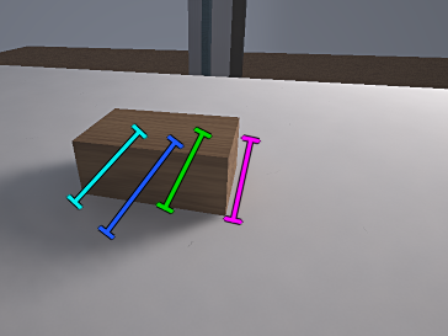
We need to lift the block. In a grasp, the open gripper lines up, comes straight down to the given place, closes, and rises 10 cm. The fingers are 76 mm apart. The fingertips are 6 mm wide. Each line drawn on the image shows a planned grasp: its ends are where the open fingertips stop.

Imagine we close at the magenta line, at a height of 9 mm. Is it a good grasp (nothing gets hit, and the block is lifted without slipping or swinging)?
No
